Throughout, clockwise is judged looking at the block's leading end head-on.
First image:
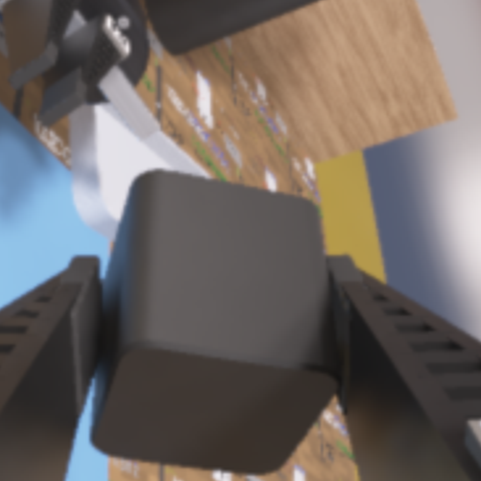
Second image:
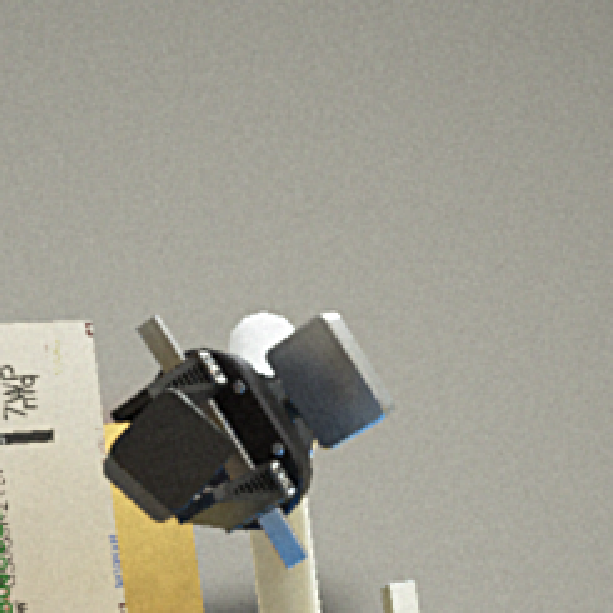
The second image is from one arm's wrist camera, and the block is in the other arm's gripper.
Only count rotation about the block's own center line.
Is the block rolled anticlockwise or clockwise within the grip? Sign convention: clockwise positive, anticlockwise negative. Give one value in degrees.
-16
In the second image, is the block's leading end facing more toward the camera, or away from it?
Toward
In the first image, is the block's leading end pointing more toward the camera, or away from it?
Away
